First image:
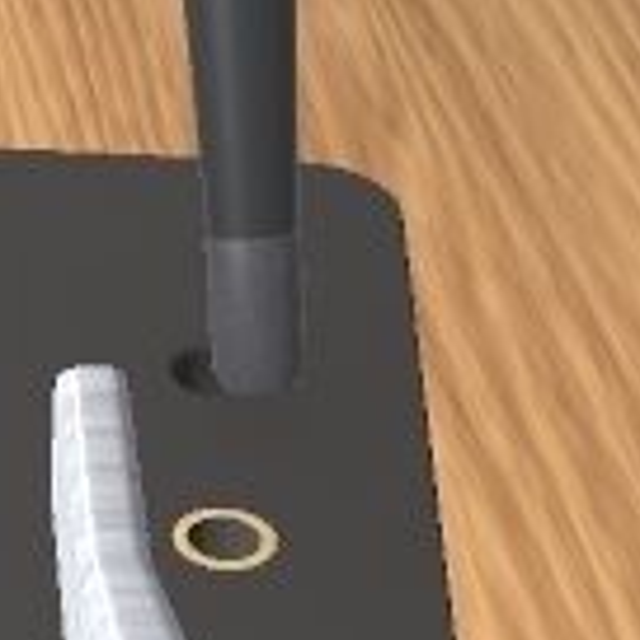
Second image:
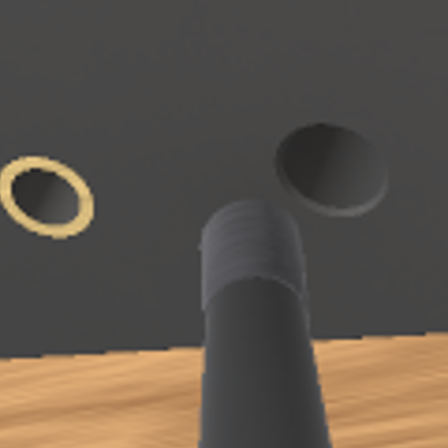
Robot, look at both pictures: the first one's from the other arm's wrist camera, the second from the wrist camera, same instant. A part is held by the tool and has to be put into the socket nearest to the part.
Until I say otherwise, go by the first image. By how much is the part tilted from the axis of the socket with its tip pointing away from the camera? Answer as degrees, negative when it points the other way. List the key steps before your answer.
If it were straight, the part would be seen about 57° from end-on
It's seen about 77° from end-on
Its rear end leans 77 - 57 = 20° away from the camera, so its tip points towards the camera
Answer: -20
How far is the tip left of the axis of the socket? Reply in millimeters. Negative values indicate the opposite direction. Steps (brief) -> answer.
Tip at (260, 384), socket at (221, 369)
Gap along the axis ≈ 3.5 mm
Pushed straight in, it lands at (257, 415)
Its miss has a component of 40.9 px right
Scale that way ≈ 10.75 px/mm
Offset = 40.9 / 10.75 = 3.8 mm
Answer: -3.8
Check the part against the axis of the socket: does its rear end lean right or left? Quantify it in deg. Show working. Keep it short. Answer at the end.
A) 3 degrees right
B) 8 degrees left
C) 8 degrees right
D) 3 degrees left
Tip at (260, 384)
30 mm back along its center line: (243, 62)
If it were straight, that would be at (289, 97)
The difference has a component of 49.0 px left
At about 11.46 px/mm, that's 49.0 / 11.46 = 4.3 mm
Its rear end leans asin(4.3 / 30) = 8° that way, so its tip points right
Answer: B
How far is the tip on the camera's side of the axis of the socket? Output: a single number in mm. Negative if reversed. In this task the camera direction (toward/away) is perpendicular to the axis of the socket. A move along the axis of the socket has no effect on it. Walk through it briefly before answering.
The first image: tip at (260, 384), socket at (221, 369)
The second image: tip at (250, 234), socket at (331, 171)
Let g be the gap along the axis, d the offset away from the first image's camera, and s the offset to the right in the first image
s ≈ 3.8 mm
In the first image it looks -1.1 mm out along the axis: 0.84 g + 0.54 d = -1.1
In the second image it looks -4.5 mm across the axis (right is positive): 0.87 d + 0.49 s = -4.5
Solving: g = 3.4 mm, d = -7.3 mm
Answer: 7.3
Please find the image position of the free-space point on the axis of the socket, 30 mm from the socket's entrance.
(245, 90)
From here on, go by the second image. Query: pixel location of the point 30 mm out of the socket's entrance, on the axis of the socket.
(236, 417)
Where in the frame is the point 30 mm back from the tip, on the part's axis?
(263, 426)
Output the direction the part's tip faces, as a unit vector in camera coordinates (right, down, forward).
[0.00, -0.59, 0.81]
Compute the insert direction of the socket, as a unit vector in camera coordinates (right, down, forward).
[0.29, -0.73, 0.62]
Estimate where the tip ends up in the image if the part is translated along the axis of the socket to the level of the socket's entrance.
(261, 208)
